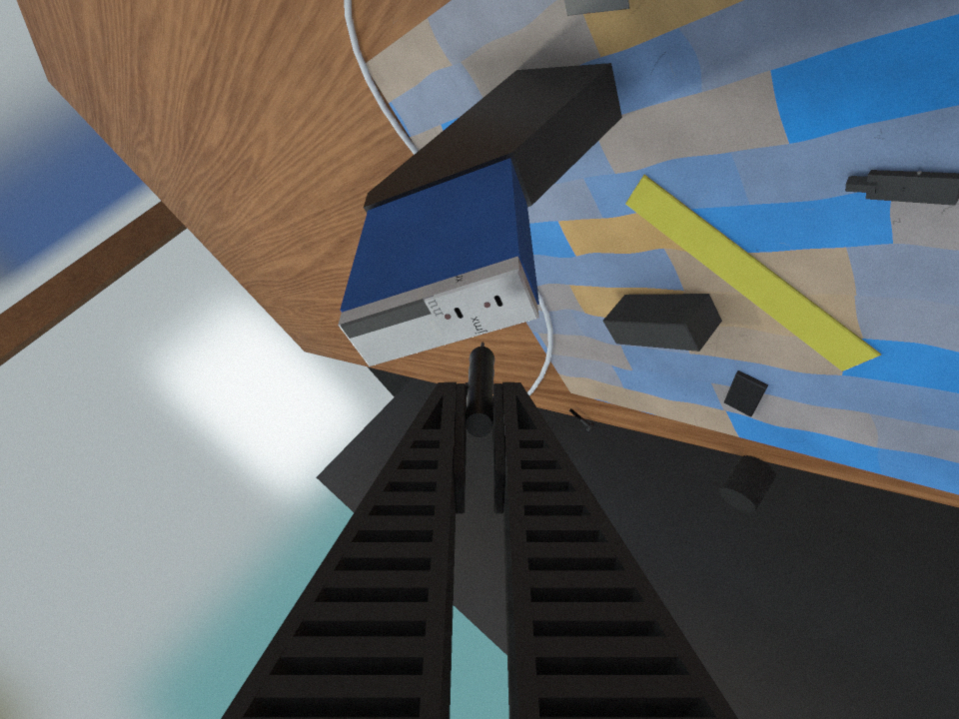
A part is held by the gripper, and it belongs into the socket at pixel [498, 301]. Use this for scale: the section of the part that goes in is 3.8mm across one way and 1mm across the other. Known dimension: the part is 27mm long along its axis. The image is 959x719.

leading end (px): (482, 346)
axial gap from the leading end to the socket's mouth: 21 mm
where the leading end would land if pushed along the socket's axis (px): (482, 299)
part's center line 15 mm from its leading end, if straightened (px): (482, 387)
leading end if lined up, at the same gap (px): (500, 348)
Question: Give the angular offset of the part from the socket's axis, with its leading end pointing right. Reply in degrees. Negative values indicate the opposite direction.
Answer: 2
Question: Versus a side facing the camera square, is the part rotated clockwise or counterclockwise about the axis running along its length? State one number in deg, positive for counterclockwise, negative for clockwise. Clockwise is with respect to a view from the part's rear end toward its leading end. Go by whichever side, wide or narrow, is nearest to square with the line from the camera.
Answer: 2
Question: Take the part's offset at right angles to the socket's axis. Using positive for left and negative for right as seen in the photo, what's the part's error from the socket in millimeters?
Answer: +5 mm
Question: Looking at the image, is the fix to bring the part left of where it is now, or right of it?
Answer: The fix is to bring it right.
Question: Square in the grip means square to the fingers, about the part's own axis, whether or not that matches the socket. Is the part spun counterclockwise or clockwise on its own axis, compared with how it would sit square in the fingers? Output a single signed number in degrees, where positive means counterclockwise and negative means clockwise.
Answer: 0
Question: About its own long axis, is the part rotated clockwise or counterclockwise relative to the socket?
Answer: clockwise
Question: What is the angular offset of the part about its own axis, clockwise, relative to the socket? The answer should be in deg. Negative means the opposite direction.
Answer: 21
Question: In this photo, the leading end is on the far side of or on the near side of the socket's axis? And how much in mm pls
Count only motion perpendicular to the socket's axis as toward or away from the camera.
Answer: 1 mm to the near side
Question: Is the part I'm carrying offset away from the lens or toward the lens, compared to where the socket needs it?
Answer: It's offset toward the lens.
